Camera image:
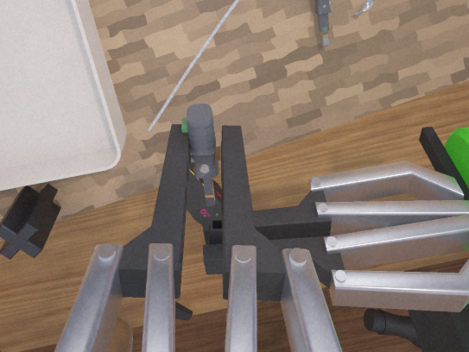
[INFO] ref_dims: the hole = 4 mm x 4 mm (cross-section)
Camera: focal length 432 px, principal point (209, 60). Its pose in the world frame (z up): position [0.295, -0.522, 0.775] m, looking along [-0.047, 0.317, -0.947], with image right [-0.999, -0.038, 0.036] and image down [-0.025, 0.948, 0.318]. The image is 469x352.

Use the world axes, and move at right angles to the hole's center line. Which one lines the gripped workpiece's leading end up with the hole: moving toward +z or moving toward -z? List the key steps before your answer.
Move to the right ≈ 3.2 mm, along [-1.00, 0.00, 0.08]
Move further from the camera ≈ -3.0 mm, along [-0.07, -0.33, -0.94]
z: 3.2 × 0.08 + -3.0 × -0.94 = 3.1 mm
Answer: +z

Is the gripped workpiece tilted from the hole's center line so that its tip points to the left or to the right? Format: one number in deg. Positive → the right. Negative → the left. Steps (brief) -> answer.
Tip at (211, 204)
50 mm back along its center line: (200, 125)
If it were straight, that would be at (214, 124)
The difference has a component of 13.3 px to the left
At about 2.7 px/mm, that's 13.3 / 2.7 = 4.9 mm
Its rear end leans asin(4.9 / 50) = 6° that way, so its tip points to the right
Answer: 6

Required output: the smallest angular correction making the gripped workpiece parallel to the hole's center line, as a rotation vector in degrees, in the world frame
[0, -2, -5]

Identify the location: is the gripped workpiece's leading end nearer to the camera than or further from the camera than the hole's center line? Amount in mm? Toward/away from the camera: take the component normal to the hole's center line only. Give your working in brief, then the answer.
Tip at (211, 204), hole at (217, 224)
Gap along the axis ≈ 10.6 mm
Pushed straight in, it lands at (210, 217)
Its miss has a component of 5.9 px further from the camera
Scale that way ≈ 1.99 px/mm
Offset = 5.9 / 1.99 = 3.0 mm
Answer: further, 3.0 mm

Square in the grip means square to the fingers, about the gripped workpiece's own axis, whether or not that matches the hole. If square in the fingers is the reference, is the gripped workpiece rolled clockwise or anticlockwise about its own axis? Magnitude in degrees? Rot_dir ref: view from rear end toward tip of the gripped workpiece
Hard to tell from this view: somewhere between 21° clockwise and 10° anticlockwise. A closer look or another angle would help.

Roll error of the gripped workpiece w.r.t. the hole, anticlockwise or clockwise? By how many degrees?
Hard to tell from this view: somewhere between 29° clockwise and 3° anticlockwise. I'd look again from closer, or from another side.

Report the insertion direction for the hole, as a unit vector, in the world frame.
[-0.03, 0.95, -0.32]

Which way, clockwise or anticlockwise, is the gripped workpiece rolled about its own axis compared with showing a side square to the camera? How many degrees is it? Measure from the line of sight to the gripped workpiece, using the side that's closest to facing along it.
Hard to tell from this view: probably between 23° clockwise and 9° anticlockwise. A closer look or another angle would help.

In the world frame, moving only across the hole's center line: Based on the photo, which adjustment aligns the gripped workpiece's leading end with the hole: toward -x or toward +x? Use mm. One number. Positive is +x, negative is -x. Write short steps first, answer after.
Move to the right ≈ 3.2 mm, along [-1.00, 0.00, 0.08]
Move further from the camera ≈ -3.0 mm, along [-0.07, -0.33, -0.94]
x: 3.2 × -1.0 + -3.0 × -0.07 = -3.0 mm
Answer: -3.0

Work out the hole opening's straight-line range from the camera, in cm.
20.8 cm

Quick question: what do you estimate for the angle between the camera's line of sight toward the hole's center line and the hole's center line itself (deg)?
32°

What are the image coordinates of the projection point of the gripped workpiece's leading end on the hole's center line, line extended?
(218, 210)
